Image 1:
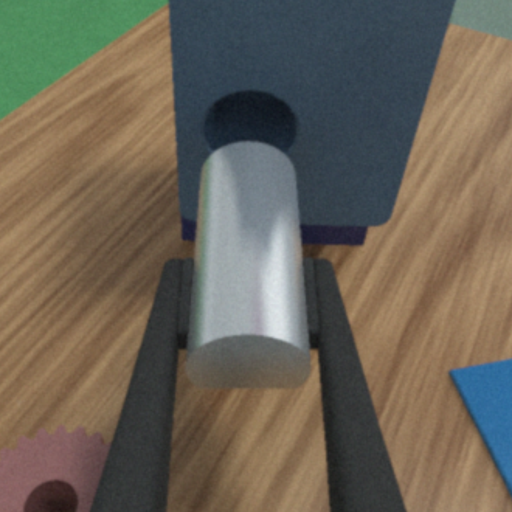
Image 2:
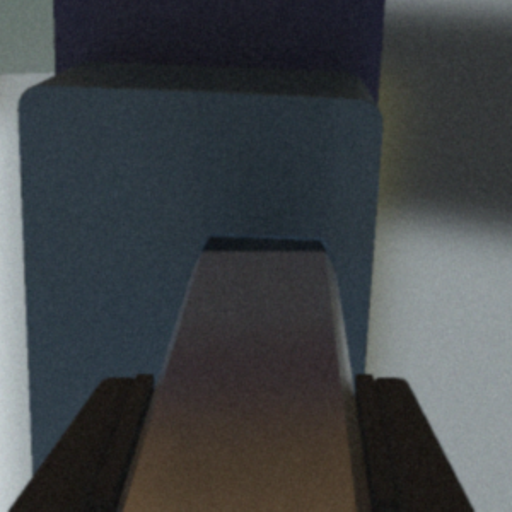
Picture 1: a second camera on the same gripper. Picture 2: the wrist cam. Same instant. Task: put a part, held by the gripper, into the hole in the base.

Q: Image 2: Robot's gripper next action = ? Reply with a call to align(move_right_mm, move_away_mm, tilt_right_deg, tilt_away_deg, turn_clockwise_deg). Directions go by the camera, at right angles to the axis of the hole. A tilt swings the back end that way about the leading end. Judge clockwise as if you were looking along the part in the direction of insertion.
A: align(-0.2, 4.7, 0, 0, 2)
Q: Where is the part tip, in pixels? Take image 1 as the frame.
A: (248, 179)
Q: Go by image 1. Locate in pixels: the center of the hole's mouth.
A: (250, 132)
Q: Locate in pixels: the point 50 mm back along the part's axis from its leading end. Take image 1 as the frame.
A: (248, 329)
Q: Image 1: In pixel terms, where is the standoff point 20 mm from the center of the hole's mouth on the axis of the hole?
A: (250, 178)
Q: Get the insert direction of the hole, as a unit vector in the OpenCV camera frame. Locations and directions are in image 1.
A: [0.00, -0.72, 0.69]
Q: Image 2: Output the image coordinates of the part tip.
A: (263, 291)
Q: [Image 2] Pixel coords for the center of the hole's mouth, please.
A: (264, 276)
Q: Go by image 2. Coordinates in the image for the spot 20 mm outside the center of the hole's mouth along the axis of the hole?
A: (259, 330)
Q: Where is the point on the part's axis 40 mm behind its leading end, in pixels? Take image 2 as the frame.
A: (251, 451)
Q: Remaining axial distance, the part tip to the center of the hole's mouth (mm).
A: 15.1 mm
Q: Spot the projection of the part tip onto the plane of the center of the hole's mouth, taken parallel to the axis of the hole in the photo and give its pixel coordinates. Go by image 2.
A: (266, 255)
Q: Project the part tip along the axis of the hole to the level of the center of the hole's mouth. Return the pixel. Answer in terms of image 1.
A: (248, 145)
